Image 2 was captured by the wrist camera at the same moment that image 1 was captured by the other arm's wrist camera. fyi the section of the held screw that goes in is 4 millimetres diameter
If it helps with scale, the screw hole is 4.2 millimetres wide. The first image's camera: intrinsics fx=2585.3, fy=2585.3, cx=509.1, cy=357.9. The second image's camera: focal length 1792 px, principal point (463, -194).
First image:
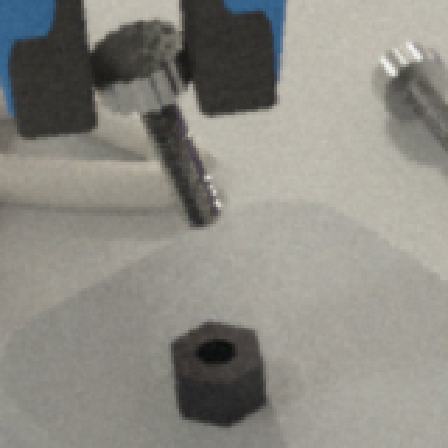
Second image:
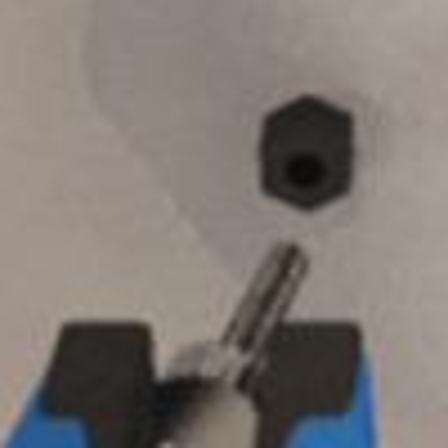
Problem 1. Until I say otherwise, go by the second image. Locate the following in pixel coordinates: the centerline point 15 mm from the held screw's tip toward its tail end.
(232, 368)
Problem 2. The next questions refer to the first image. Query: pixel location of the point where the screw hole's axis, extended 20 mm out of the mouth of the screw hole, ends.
(202, 197)
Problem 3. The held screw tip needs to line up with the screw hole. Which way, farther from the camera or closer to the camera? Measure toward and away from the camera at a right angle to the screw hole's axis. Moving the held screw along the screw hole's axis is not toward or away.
closer
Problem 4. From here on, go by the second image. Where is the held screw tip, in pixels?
(290, 256)
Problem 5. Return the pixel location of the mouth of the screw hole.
(304, 170)
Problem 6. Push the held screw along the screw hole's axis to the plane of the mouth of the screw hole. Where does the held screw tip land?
(305, 153)
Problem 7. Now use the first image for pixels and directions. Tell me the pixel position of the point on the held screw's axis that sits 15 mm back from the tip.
(155, 101)
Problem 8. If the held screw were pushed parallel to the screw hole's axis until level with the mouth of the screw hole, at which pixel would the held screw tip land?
(214, 339)
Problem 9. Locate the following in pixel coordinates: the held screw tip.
(203, 217)
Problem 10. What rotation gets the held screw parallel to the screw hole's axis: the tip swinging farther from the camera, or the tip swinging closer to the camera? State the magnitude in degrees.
1° closer
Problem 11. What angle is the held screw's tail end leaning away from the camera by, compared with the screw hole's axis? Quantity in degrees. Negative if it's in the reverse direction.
-1
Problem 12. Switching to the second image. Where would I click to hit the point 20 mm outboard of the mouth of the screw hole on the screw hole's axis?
(286, 304)
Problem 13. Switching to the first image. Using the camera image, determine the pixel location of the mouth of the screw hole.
(216, 352)
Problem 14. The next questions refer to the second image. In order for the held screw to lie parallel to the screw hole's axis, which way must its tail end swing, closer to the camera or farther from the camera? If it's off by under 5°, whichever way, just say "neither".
neither
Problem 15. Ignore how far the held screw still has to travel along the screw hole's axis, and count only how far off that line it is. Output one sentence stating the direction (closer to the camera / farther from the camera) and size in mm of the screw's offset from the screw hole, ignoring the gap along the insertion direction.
The screw is 2.0 mm closer to the camera.
